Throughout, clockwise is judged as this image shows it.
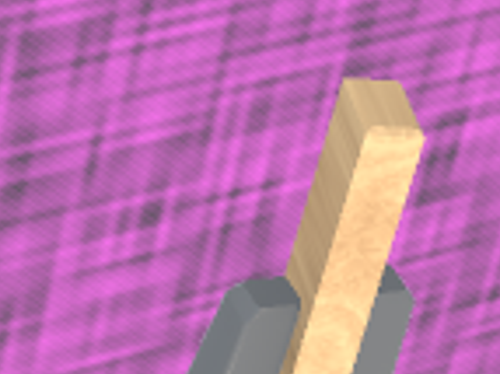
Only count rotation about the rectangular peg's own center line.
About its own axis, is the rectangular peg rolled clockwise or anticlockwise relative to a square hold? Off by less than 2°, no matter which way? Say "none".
clockwise
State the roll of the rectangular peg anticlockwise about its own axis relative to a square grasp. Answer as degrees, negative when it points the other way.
-14
